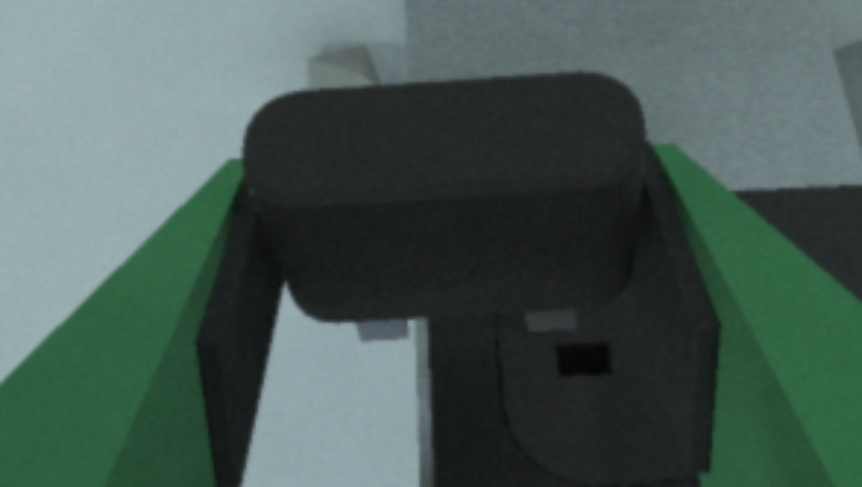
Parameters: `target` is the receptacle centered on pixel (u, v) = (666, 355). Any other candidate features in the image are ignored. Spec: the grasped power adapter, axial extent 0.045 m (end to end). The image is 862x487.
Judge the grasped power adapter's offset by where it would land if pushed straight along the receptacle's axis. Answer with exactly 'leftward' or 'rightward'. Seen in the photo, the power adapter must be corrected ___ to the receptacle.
rightward
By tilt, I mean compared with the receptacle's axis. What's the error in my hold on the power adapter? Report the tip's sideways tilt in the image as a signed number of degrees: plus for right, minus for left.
2°
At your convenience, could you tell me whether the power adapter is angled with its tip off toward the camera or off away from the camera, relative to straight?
Away
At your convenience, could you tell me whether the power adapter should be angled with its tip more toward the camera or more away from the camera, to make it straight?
Toward
